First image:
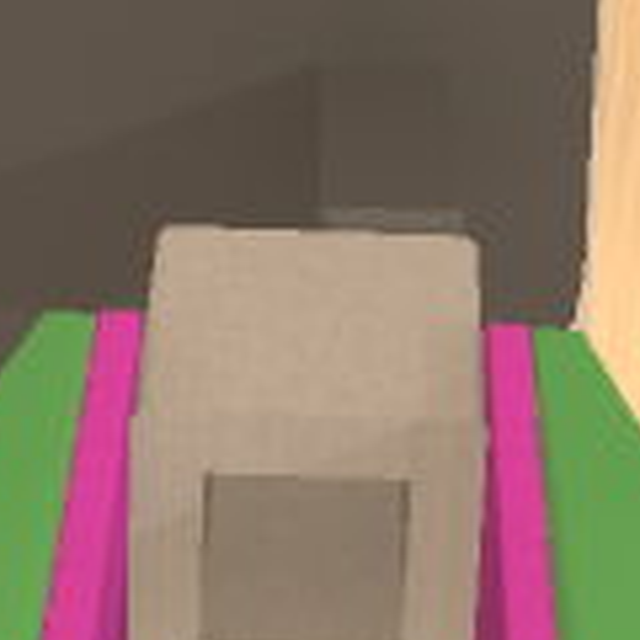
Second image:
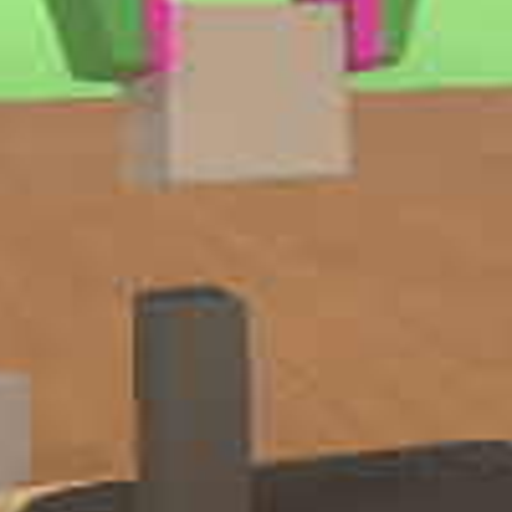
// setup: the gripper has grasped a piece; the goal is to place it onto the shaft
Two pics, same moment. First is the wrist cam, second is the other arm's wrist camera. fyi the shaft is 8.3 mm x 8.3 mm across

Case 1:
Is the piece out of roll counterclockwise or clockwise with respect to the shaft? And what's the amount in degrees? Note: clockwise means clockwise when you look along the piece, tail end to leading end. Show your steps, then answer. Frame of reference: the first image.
Across its leading end, its midline runs from (155, 358) to (468, 368)
Matched to the shaft, that would run from (155, 359) to (468, 367)
So it's rolled about 1° clockwise
Answer: clockwise, 1°

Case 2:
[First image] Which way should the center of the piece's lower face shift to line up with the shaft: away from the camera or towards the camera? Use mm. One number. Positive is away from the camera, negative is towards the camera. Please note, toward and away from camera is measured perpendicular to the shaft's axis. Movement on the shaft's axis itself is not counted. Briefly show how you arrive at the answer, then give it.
The first image: leading end at (312, 363), shaft at (389, 282)
The second image: leading end at (234, 182), shaft at (189, 293)
Let g be the gap along the axis, d the offset away from the first image's camera, and s the offset to the right in the first image
s ≈ -4.3 mm
In the first image it looks 3.9 mm out along the axis: 0.45 g + 0.89 d + 0.03 s = 3.9
In the second image it looks 9.8 mm out along the axis: 0.98 g + 0.16 d - 0.06 s = 9.8
Solving: g = 9.8 mm, d = -0.4 mm
Answer: 0.4

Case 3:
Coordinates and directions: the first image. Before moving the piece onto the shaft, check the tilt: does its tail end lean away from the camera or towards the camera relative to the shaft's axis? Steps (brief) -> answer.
If it were straight, the piece would be seen about 29° from end-on
It's seen about 36° from end-on
Its tail end leans 36 - 29 = 7° away from the camera, so its leading end points towards the camera
Answer: away
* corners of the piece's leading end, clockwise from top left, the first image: (158, 222), (477, 233), (460, 498), (153, 489)
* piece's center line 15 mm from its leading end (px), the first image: (304, 559)
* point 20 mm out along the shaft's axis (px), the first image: (397, 475)
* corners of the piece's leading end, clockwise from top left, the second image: (121, 187), (171, 183), (354, 176), (290, 180)
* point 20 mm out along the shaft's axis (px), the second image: (185, 70)
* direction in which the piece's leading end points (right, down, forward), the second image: [0.05, 1.00, -0.02]
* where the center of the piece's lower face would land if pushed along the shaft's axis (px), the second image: (236, 290)
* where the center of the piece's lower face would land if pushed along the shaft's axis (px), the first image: (314, 276)

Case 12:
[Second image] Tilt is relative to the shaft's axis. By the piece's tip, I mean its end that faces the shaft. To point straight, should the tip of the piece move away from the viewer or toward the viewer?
away

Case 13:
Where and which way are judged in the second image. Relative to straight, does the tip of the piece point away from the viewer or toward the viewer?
toward
